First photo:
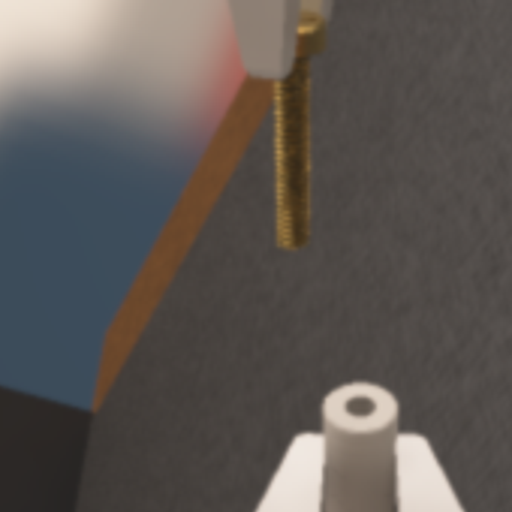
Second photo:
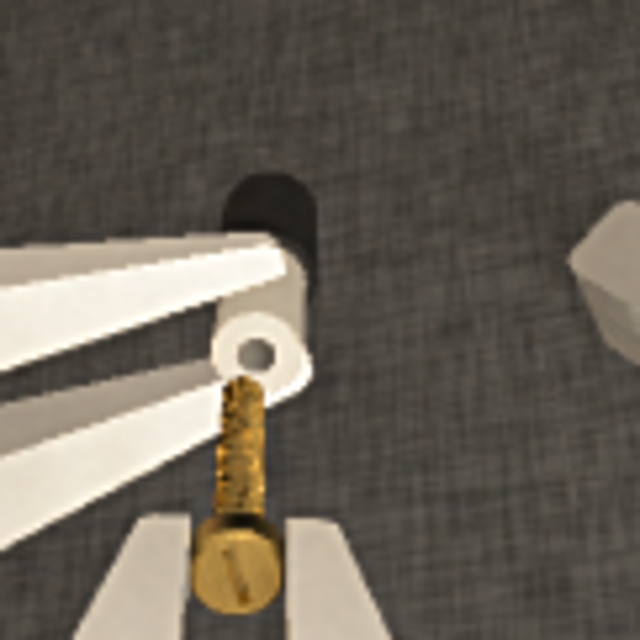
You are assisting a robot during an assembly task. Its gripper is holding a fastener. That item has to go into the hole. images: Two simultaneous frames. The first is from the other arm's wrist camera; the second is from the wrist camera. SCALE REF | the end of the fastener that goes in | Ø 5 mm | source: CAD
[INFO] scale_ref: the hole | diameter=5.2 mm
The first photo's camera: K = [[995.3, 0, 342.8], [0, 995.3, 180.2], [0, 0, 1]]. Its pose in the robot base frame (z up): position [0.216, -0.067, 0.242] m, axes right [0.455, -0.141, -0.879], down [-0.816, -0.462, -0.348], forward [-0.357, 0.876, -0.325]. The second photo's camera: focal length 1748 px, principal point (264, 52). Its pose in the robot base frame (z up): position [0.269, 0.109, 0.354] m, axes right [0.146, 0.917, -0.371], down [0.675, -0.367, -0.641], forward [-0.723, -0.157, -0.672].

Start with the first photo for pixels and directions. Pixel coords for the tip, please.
(293, 242)
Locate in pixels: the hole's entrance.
(360, 406)
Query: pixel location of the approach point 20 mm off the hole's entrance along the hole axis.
(360, 304)
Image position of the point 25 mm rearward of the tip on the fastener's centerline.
(292, 85)
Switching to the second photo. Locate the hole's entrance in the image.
(256, 356)
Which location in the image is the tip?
(242, 394)
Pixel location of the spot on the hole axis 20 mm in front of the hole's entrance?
(248, 433)
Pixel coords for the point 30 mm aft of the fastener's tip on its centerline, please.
(237, 548)
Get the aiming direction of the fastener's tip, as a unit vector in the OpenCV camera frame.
[0.01, -0.31, 0.95]
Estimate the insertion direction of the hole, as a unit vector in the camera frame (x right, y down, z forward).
[0.04, -0.30, 0.95]
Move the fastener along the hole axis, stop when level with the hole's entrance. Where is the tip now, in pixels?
(255, 283)
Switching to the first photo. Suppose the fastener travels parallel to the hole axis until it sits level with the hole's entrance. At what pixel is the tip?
(298, 395)
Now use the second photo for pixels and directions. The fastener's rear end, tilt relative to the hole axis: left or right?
Right
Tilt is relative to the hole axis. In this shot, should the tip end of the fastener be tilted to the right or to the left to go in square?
It should be tilted to the right.
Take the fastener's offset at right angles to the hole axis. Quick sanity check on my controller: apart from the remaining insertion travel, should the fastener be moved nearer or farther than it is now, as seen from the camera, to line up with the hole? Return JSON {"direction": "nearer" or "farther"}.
{"direction": "farther"}
